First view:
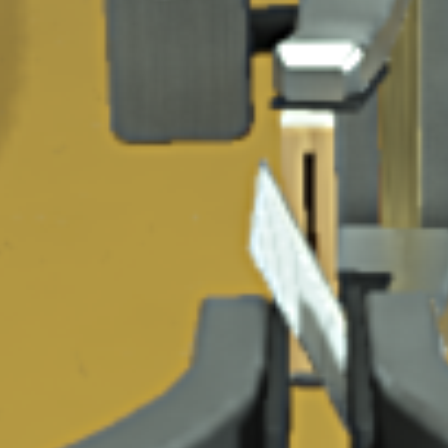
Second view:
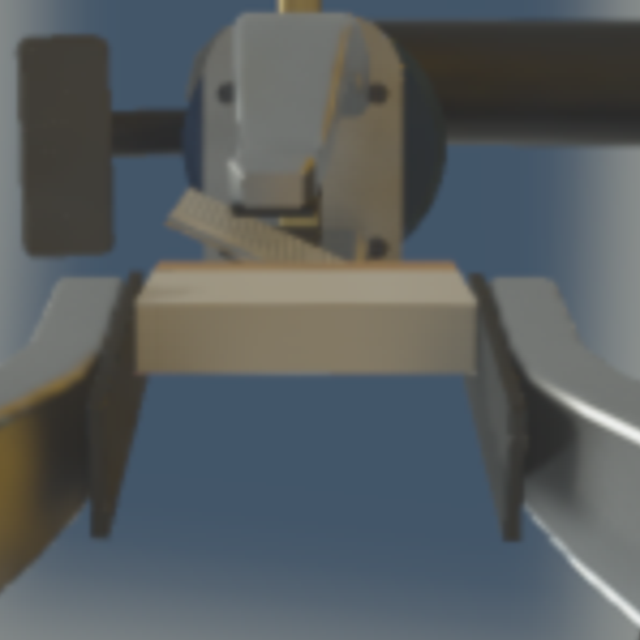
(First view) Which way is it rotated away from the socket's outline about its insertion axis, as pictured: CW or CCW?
CCW
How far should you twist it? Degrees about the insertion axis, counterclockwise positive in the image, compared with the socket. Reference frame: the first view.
-25
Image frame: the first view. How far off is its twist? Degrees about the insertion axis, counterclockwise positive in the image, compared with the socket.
+25
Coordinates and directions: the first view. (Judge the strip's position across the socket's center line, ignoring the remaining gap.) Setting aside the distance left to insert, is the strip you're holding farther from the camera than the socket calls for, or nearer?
Nearer
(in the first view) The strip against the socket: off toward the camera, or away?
toward the camera
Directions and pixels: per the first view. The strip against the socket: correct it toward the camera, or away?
away
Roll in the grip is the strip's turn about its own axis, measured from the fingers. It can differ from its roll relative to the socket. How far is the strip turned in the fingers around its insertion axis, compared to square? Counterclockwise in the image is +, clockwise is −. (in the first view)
25°
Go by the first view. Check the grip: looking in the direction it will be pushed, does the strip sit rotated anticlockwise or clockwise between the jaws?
It sits rotated anticlockwise between the jaws.
